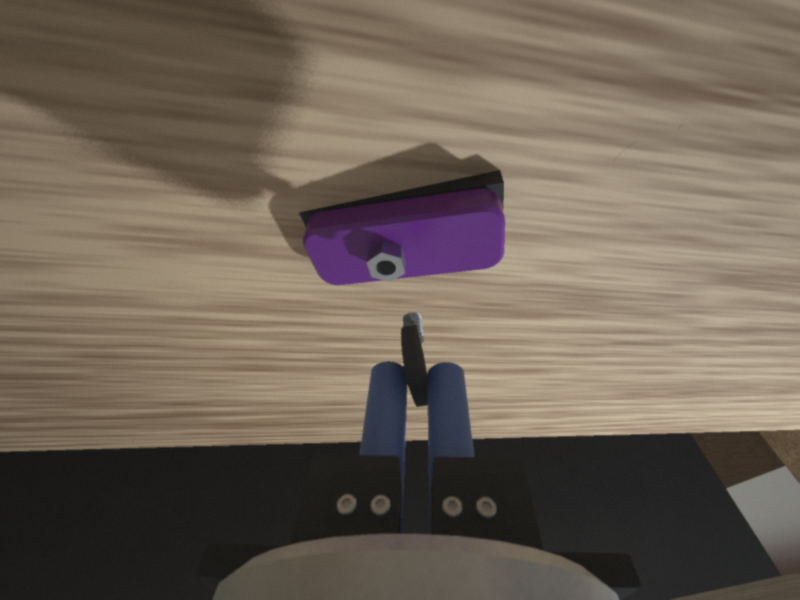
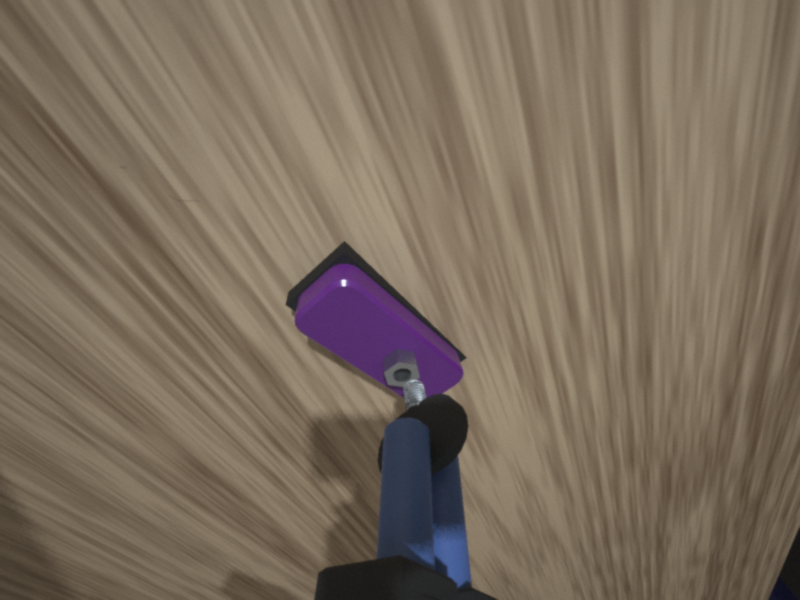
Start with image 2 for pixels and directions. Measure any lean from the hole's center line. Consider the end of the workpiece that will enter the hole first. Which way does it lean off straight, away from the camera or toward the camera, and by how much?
Away from the camera, 4°
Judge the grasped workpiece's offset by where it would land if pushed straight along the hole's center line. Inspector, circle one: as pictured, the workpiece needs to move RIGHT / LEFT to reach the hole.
Left
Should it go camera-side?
No.
